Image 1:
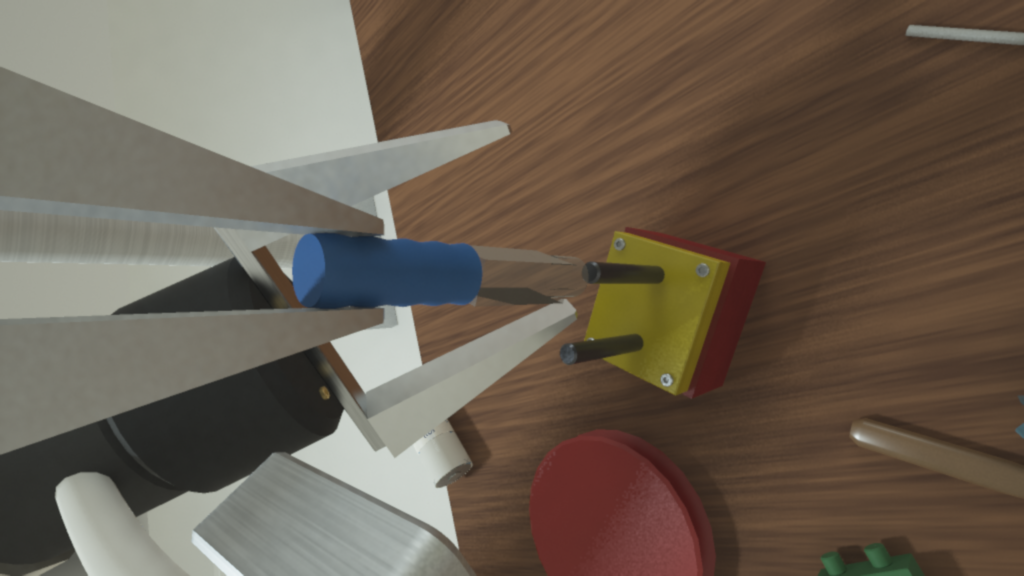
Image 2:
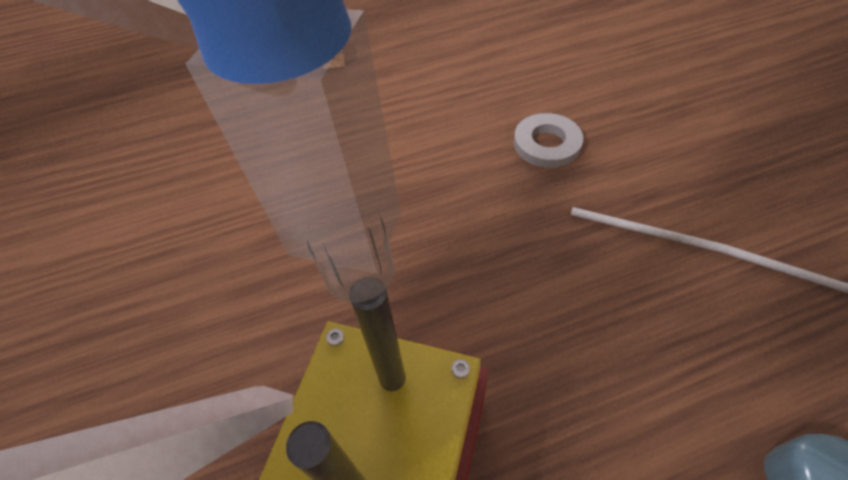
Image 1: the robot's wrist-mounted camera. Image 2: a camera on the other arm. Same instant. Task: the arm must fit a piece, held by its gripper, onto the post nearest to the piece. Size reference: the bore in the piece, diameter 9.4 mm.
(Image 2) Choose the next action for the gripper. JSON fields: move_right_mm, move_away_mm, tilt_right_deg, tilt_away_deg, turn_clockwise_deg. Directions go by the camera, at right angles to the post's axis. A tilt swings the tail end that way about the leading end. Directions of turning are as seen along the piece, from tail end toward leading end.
{"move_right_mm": 0.5, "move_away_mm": 1.7, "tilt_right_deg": 2, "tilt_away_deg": -1, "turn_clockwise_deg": 0}
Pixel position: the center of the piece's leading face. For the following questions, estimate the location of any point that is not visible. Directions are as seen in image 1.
[572, 276]
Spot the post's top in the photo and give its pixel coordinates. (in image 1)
[589, 272]
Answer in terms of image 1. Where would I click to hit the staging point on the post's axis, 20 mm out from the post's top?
[558, 271]
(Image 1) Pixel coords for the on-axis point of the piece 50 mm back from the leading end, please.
[470, 274]
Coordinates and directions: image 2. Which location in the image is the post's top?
[367, 291]
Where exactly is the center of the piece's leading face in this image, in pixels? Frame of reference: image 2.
[359, 271]
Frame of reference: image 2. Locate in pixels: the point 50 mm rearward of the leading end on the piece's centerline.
[286, 63]
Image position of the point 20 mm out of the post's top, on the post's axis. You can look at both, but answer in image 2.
[352, 240]
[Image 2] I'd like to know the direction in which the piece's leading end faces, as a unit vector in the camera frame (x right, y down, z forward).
[0.08, 0.58, 0.81]
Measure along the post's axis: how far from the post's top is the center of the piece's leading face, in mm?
11.2 mm
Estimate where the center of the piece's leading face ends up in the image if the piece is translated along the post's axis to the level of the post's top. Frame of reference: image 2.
[366, 298]
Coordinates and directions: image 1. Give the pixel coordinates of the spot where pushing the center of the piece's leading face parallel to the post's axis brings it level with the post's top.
[589, 277]
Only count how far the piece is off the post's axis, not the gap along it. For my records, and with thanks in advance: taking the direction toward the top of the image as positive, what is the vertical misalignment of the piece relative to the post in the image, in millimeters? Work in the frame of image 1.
-1.8 mm
